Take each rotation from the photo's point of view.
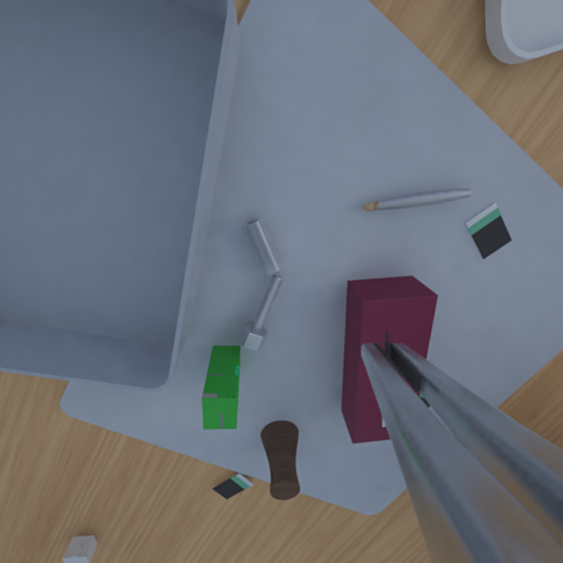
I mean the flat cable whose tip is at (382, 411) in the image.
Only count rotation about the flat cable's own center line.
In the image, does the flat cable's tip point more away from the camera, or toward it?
Away

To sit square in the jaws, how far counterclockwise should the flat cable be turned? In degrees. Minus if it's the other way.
16
